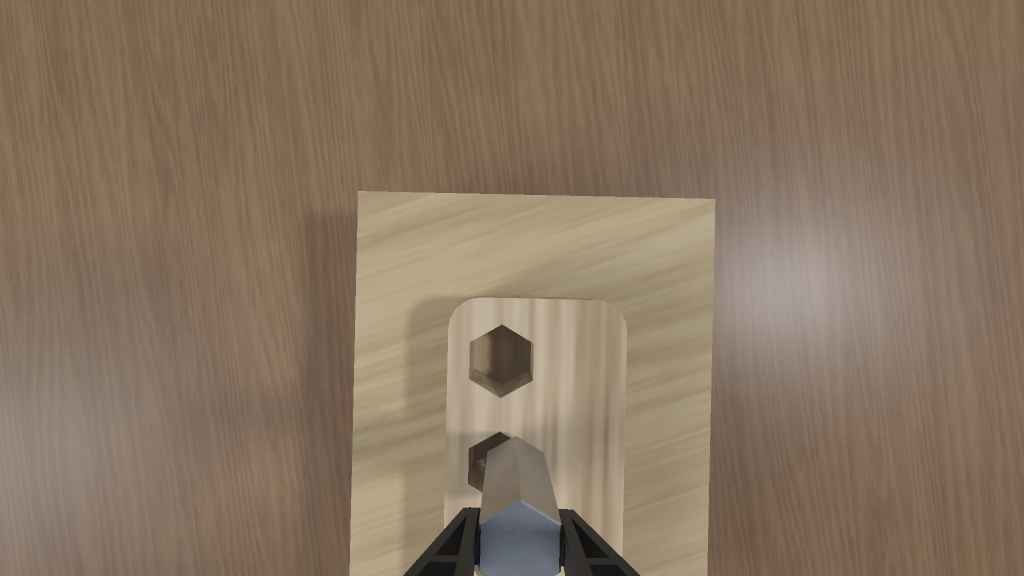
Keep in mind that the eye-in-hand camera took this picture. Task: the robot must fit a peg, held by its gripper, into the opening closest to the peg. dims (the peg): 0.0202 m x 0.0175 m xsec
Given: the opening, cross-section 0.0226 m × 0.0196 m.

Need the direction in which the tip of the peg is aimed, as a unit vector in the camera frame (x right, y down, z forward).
[-0.01, 0.02, 1.00]
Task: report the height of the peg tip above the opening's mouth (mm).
4.7 mm
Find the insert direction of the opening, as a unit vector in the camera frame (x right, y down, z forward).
[0.00, 0.00, 1.00]
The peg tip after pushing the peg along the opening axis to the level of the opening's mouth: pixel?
(515, 463)
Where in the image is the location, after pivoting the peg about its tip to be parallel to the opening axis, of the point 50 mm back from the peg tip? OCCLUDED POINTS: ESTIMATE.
(517, 548)
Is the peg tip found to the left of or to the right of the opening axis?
right
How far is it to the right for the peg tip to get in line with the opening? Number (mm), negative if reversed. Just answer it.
-5.1
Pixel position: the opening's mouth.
(499, 466)
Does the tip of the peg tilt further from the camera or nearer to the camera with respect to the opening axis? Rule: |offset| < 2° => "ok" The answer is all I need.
ok
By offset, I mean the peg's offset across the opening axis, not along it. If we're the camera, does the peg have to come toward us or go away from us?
away from us
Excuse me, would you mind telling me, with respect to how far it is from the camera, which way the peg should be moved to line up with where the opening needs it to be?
Farther from the camera
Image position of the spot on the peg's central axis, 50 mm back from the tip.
(519, 543)
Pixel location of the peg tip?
(515, 468)
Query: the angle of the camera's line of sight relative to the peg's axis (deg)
18°
